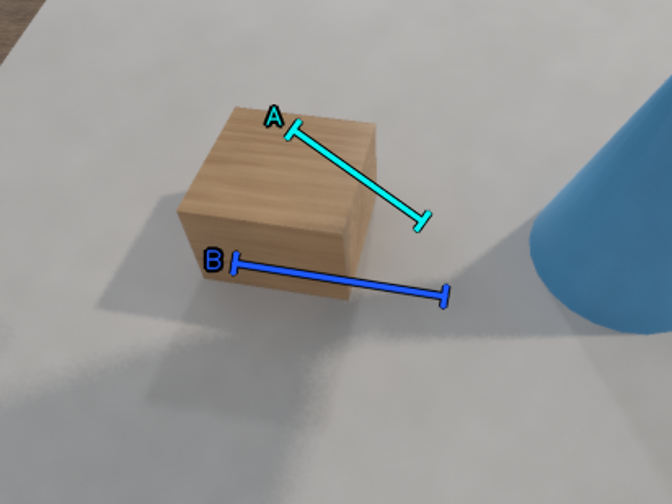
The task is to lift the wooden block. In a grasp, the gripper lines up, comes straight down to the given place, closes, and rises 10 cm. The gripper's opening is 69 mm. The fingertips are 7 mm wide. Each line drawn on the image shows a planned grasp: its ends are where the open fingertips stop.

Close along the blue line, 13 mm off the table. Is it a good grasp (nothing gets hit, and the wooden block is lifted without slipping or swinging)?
No.
